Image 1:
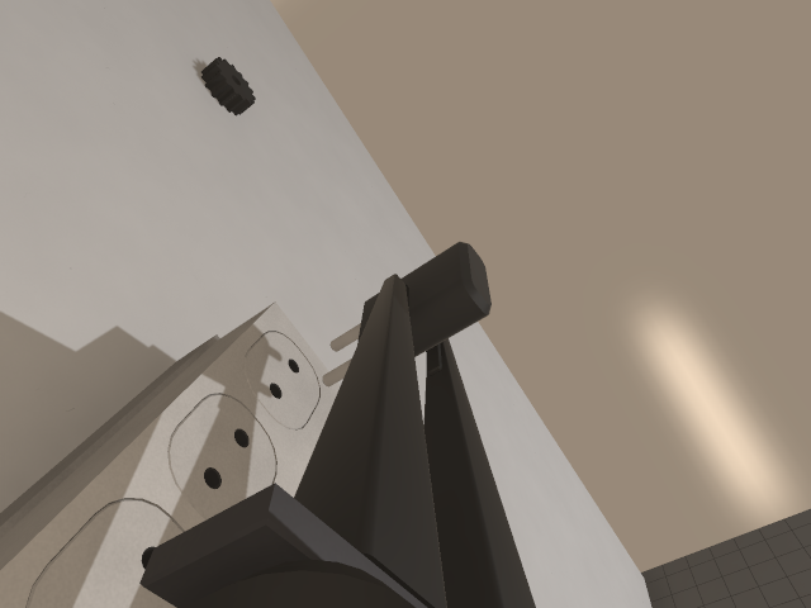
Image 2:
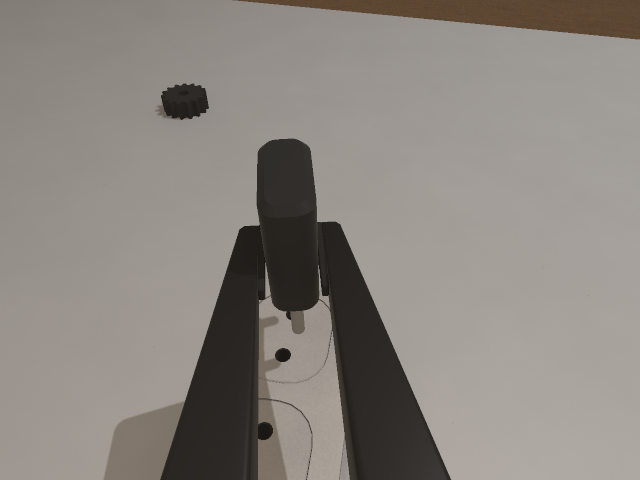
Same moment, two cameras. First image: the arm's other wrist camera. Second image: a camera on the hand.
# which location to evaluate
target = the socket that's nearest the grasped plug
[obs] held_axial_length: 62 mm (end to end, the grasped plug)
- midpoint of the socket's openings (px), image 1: (285, 377)
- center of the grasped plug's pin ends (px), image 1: (329, 363)
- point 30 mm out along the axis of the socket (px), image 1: (350, 337)
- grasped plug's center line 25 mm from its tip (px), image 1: (385, 329)
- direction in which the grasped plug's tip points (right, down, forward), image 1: [-0.80, 0.49, 0.35]
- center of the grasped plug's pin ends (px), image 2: (297, 307)
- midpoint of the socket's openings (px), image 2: (288, 333)
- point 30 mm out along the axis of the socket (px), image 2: (284, 283)
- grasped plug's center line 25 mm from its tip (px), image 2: (293, 261)
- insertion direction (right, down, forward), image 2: [-0.01, 0.72, 0.69]
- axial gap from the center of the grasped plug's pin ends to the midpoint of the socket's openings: 17.5 mm
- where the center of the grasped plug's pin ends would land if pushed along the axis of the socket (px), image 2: (298, 334)
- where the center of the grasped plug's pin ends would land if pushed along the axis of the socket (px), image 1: (292, 386)

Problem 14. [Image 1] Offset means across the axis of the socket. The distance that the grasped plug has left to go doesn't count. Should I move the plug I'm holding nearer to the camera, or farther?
I should move it nearer.

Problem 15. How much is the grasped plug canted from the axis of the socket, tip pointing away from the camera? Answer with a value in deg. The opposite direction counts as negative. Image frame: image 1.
3

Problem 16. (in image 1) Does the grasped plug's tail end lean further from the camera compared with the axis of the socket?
no

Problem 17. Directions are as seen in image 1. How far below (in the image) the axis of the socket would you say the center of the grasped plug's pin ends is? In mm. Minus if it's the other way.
3.9

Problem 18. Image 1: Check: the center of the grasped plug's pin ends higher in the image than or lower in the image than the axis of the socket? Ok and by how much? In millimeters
3.9 mm lower

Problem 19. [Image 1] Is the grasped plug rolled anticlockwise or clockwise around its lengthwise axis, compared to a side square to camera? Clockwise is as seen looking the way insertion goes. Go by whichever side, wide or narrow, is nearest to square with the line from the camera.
anticlockwise

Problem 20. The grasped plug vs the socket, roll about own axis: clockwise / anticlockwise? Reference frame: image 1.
anticlockwise

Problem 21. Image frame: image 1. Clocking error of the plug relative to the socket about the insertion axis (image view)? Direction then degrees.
CCW 14 deg

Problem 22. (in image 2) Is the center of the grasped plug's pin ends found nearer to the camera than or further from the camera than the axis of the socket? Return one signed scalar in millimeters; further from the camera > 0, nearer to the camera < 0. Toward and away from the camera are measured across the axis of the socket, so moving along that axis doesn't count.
-0.8

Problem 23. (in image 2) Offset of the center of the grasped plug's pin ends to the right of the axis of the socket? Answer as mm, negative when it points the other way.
3.9

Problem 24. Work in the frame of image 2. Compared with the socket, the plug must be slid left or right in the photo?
Left
